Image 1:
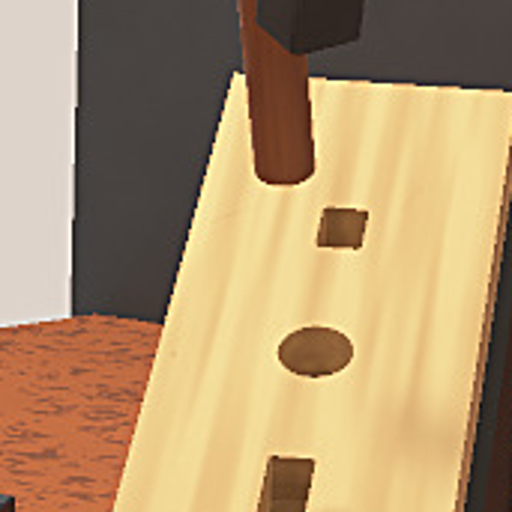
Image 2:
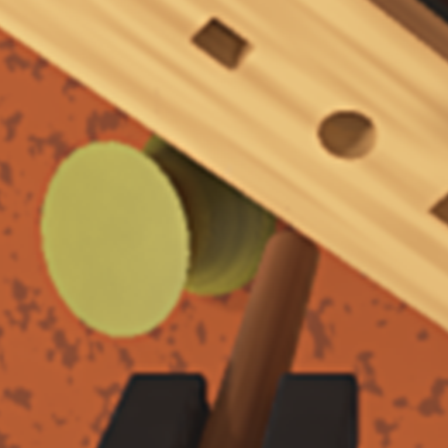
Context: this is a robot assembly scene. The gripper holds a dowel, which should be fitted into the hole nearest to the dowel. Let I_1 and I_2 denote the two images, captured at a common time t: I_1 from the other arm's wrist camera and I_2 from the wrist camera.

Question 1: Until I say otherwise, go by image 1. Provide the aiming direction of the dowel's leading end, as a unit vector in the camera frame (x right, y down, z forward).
[0.03, 0.71, 0.71]
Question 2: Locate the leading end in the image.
(285, 168)
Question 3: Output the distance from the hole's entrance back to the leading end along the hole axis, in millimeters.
25.8
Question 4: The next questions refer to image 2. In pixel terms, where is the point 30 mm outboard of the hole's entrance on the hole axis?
(324, 276)
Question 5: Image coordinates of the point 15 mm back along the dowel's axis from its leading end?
(266, 344)
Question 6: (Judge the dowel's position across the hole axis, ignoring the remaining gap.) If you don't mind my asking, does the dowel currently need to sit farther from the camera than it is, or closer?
closer
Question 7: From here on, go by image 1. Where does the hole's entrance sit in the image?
(315, 351)
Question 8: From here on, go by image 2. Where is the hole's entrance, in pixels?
(347, 135)
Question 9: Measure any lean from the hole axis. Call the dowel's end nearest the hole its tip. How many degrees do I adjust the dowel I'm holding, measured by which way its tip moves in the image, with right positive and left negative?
-3°
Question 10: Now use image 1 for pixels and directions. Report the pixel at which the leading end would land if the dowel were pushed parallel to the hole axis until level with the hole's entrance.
(294, 331)
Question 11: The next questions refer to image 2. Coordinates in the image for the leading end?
(293, 253)
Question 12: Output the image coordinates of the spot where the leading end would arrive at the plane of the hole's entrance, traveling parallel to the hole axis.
(318, 135)
